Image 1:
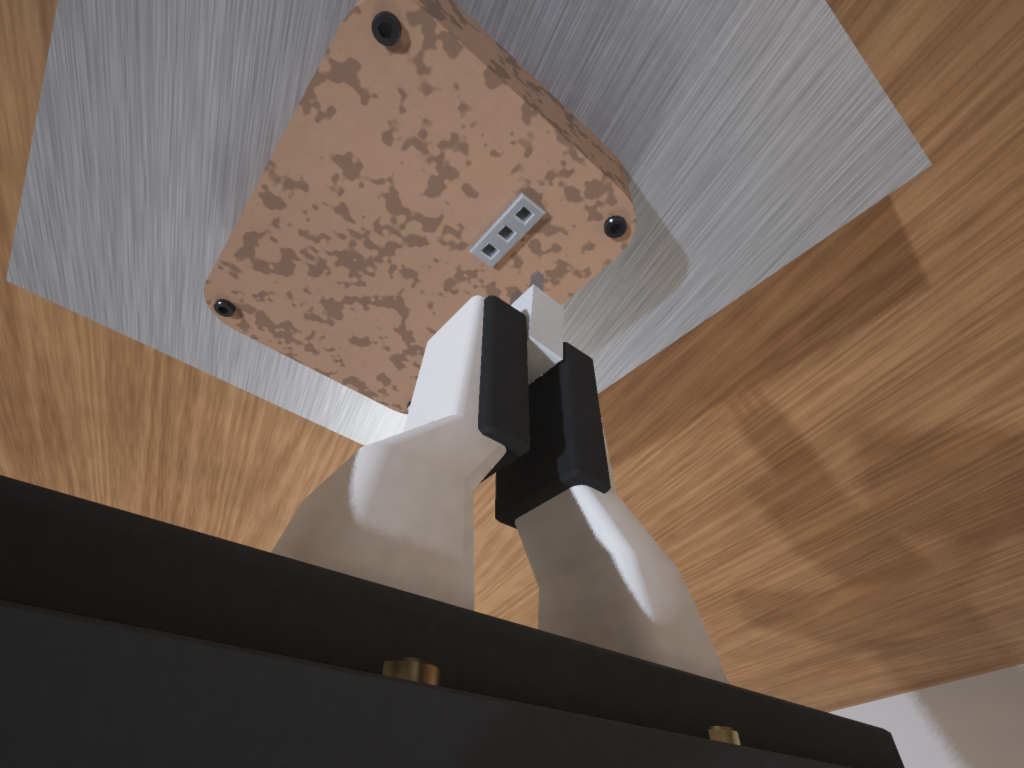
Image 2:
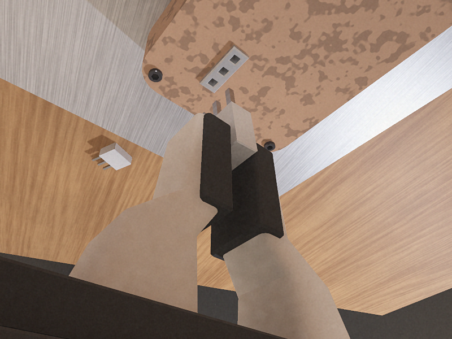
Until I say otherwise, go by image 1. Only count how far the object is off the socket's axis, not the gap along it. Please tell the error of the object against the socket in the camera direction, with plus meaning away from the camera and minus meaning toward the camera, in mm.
+2 mm

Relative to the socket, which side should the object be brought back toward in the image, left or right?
Left

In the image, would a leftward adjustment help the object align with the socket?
Yes
